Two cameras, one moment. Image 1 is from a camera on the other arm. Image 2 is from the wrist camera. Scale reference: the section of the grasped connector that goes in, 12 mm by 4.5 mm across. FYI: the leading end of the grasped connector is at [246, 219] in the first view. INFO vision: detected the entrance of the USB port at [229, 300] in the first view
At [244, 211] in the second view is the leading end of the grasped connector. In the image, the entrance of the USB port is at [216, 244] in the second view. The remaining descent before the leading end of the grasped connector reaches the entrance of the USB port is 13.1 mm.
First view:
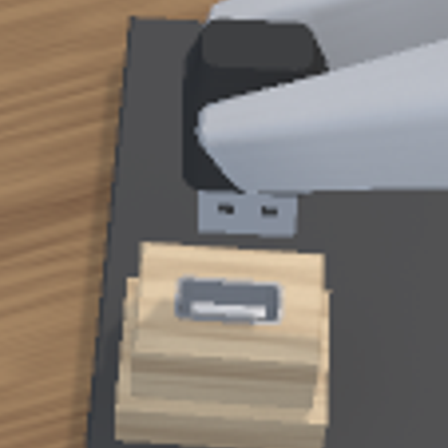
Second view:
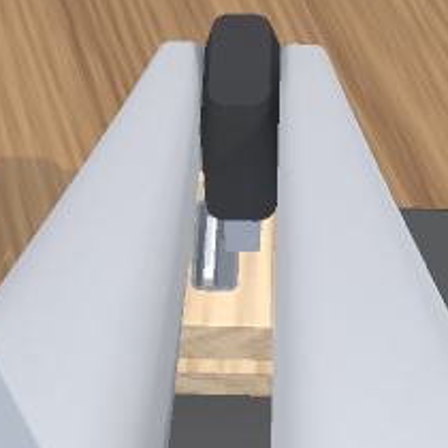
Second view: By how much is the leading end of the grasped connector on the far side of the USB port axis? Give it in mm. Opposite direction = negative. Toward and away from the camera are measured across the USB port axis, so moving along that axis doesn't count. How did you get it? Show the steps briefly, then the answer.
The second view: lower end at [244, 211], USB port at [216, 244]
The first view: lower end at [246, 219], USB port at [229, 300]
Let g be the gap along the axis, d the offset away from the second view's camera, and s the offset to the right in the second view
s ≈ 4.0 mm
In the second view it looks 4.0 mm out along the axis: 0.43 g + 0.9 d - 0.02 s = 4.0
In the first view it looks 10.2 mm out along the axis: 0.5 g - 0.09 d + 0.86 s = 10.2
Solving: g = 13.2 mm, d = -1.8 mm
Answer: -1.8
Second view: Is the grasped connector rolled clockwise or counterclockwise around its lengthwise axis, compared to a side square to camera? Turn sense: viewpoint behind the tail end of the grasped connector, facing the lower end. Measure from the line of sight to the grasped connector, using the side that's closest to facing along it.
clockwise
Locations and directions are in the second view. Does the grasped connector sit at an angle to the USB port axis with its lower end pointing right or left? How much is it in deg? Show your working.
Lower end at [244, 211]
30 mm back along its center line: [241, 85]
If it were straight, that would be at [241, 89]
The difference has a component of 0.4 px left
At about 8.93 px/mm, that's 0.4 / 8.93 = 0.0 mm
Its tail end leans asin(0.0 / 30) = 0° that way
Answer: 0 degrees
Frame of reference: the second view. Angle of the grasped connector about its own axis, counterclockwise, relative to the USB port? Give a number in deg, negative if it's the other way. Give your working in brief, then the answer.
Across its lower end, its midline runs from [227, 210] to [261, 211]
Matched to the USB port, that would run from [227, 210] to [261, 211]
So it's rolled about 0°
Answer: 0
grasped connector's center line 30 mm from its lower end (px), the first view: [255, 73]
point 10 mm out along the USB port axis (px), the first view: [232, 260]
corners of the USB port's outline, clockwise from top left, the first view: [181, 279], [279, 286], [277, 321], [178, 314]
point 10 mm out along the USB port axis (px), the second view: [214, 212]
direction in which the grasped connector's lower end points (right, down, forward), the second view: [-0.02, 0.57, 0.82]
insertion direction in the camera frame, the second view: [-0.02, 0.56, 0.83]
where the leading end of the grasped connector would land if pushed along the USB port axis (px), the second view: [245, 253]
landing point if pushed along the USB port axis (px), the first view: [241, 274]
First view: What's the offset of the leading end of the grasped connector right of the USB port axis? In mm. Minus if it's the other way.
1.2
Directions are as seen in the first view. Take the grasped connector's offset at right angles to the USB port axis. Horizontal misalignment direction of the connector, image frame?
right
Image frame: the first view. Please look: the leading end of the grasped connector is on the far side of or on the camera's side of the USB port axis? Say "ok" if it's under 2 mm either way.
far side
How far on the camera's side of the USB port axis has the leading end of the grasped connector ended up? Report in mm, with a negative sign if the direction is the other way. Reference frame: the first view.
-4.1
